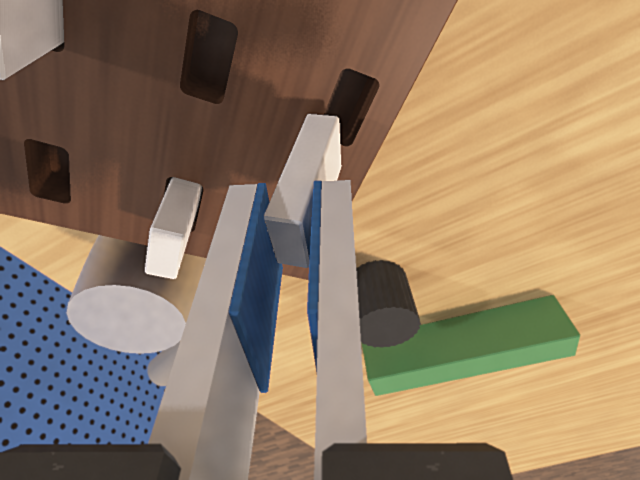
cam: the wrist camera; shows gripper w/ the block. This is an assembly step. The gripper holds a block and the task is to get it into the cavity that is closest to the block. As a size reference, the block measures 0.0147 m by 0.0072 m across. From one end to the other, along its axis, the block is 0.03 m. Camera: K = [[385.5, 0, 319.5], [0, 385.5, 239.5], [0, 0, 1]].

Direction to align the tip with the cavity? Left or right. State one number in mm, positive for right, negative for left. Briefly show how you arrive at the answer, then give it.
Tip at [325, 141], cavity at [347, 110]
Gap along the axis ≈ 2.5 mm
Pushed straight in, it lands at [324, 136]
Its miss has a component of 27.2 px left
Scale that way ≈ 4.41 px/mm
Offset = 27.2 / 4.41 = 6.2 mm
Answer: 6.2

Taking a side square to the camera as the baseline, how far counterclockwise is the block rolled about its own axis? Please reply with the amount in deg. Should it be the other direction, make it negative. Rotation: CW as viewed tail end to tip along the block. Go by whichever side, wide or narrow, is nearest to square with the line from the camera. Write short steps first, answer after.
Across its tip, its midline runs from [312, 140] to [338, 142]
Square to the camera, that would run from [312, 136] to [338, 146]
So it's rolled about 20° counterclockwise
Answer: 20

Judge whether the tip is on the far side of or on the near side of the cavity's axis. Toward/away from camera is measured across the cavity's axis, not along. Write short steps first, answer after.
Tip at [325, 141], cavity at [347, 110]
Gap along the axis ≈ 2.5 mm
Pushed straight in, it lands at [324, 136]
Its miss has a component of 20.6 px to the far side
Scale that way ≈ 4.13 px/mm
Offset = 20.6 / 4.13 = 5.0 mm
Answer: far side

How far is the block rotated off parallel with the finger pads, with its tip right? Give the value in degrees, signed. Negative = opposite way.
14

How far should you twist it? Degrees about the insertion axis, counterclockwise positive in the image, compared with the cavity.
-24

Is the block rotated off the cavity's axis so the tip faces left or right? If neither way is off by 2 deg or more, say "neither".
right

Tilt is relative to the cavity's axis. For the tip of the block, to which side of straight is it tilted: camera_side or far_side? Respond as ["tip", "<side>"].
["tip", "camera_side"]
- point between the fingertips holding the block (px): [296, 228]
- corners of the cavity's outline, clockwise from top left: [343, 65], [382, 81], [350, 148], [314, 136]
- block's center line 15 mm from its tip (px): [308, 188]
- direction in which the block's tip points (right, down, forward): [0.24, -0.79, 0.56]
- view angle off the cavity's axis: 24 deg
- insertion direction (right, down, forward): [-0.06, -0.66, 0.75]
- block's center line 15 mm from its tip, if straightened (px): [330, 176]
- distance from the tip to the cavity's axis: 7.9 mm
